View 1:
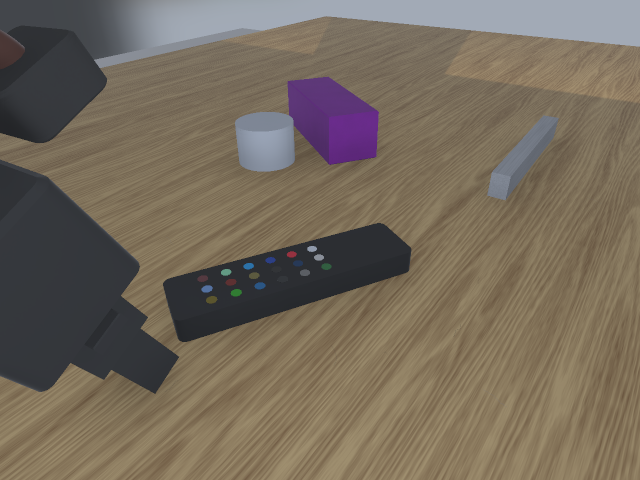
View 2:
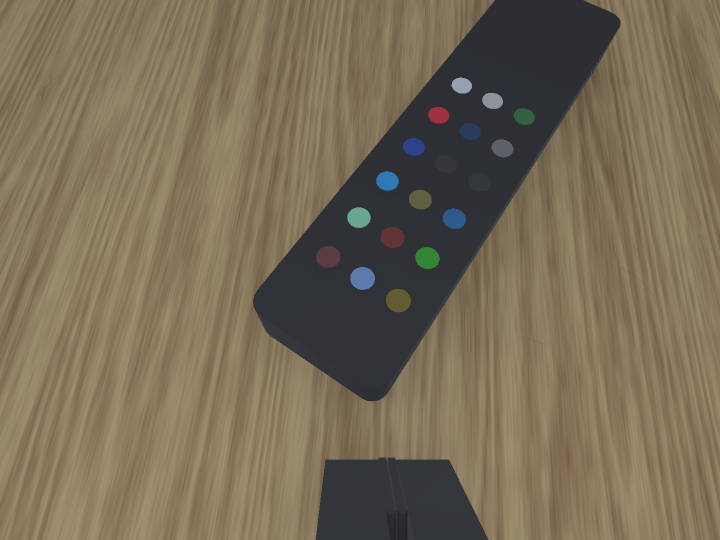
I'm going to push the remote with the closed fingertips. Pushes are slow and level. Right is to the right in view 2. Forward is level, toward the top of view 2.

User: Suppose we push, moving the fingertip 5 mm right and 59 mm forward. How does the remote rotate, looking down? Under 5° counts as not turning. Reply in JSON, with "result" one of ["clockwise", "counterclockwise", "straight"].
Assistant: {"result": "clockwise"}

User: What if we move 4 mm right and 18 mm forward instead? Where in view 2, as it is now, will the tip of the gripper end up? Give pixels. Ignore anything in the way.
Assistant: (397, 427)

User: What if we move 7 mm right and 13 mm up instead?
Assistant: (419, 499)
